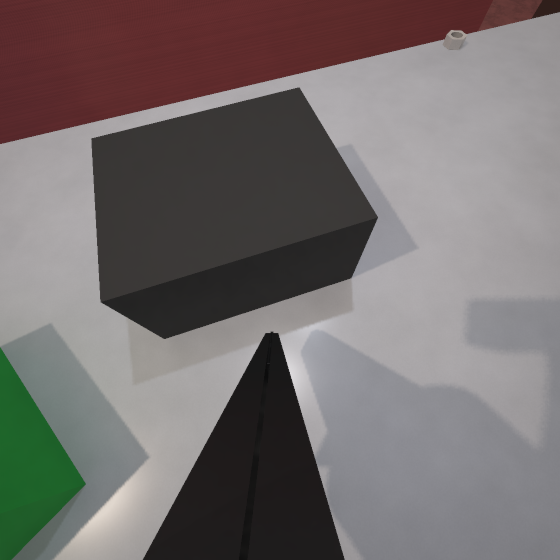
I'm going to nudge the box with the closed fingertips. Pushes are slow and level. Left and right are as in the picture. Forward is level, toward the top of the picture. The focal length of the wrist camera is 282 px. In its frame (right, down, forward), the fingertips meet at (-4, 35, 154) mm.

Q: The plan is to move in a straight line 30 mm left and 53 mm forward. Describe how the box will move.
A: It slides, and turns clockwise by about 5° (seen from above).

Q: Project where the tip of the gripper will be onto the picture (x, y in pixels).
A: (226, 260)

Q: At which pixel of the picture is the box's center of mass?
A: (231, 213)
